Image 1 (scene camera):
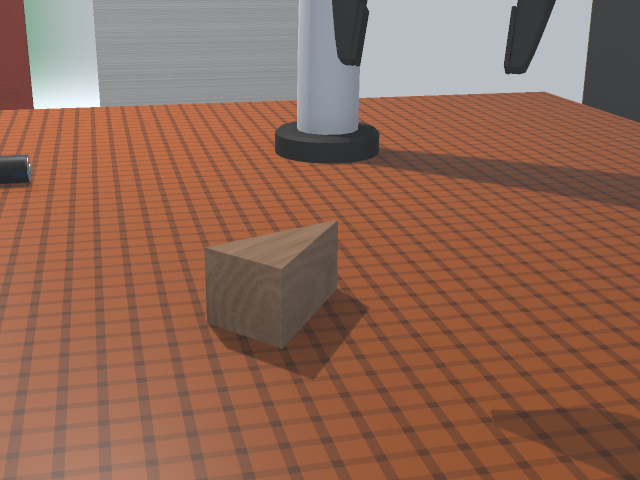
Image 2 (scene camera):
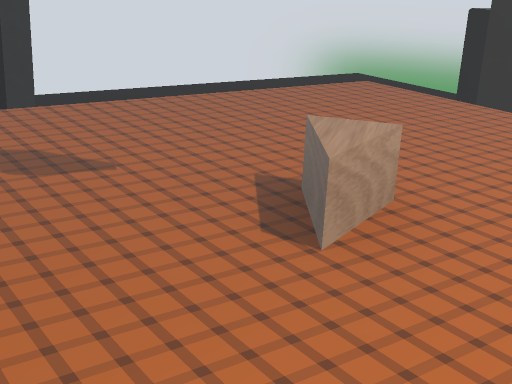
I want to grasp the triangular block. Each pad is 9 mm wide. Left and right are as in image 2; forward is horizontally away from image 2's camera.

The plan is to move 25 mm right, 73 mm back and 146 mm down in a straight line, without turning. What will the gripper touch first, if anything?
The table
